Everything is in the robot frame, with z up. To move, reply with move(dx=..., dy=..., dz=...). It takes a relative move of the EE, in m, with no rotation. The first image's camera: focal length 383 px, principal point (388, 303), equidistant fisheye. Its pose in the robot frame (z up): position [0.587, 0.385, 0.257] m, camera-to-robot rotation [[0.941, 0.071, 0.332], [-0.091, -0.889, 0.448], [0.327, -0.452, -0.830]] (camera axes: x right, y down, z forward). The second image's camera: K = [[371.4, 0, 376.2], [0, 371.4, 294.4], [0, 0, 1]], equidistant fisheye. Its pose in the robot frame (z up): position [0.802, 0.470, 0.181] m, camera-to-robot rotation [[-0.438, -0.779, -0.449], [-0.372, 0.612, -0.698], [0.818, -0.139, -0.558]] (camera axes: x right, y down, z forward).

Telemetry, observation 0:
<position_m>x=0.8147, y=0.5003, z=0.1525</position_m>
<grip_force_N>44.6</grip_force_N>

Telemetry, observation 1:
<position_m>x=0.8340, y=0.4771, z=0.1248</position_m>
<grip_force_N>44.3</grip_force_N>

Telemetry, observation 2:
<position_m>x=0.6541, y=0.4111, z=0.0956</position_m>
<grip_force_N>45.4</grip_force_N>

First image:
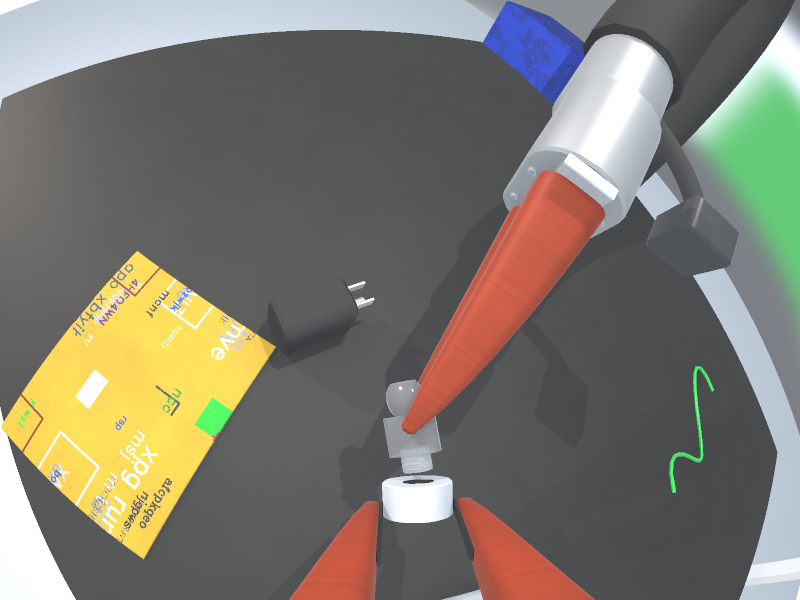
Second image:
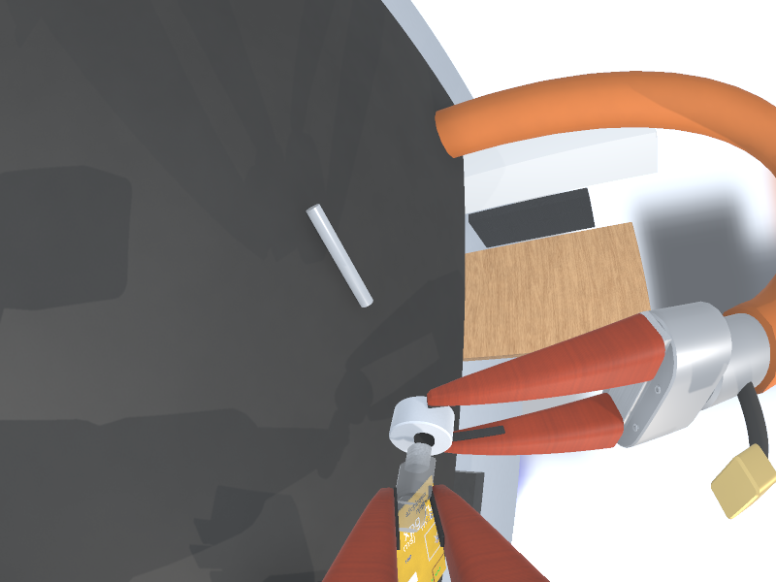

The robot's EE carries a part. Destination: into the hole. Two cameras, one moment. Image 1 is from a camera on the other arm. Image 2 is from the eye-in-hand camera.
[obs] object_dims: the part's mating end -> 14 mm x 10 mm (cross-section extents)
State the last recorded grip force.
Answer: 45.4 N

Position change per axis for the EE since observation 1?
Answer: x=-0.1799, y=-0.0660, z=-0.0292

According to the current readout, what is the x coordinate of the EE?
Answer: 0.6541 m
